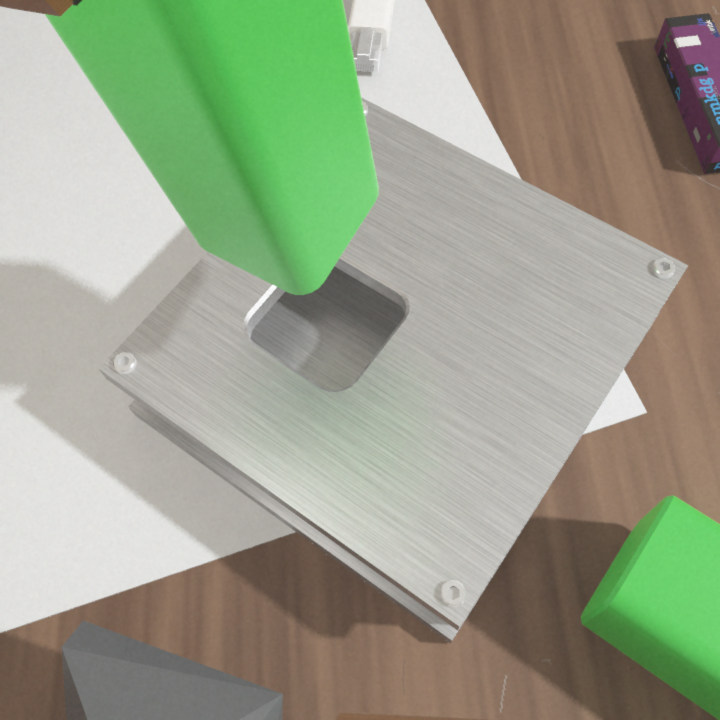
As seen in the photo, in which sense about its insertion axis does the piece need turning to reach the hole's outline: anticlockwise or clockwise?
clockwise

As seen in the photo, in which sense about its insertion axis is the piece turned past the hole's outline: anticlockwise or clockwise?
anticlockwise

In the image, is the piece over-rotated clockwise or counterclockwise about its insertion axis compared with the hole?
counterclockwise

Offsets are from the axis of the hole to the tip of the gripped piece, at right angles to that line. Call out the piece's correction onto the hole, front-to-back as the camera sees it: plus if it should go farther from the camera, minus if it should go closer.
-5.1 mm

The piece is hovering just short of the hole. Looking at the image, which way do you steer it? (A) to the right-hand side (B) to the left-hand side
A

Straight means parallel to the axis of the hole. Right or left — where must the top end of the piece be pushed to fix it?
It must be pushed to the right.

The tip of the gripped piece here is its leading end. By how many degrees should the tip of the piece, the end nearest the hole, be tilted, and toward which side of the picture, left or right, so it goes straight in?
6° to the left

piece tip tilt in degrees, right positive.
6

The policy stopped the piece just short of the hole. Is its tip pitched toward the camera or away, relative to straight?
Its tip is pitched away from the camera.

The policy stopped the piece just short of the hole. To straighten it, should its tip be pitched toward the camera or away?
Its tip should be pitched toward the camera.

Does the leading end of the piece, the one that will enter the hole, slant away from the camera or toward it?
away
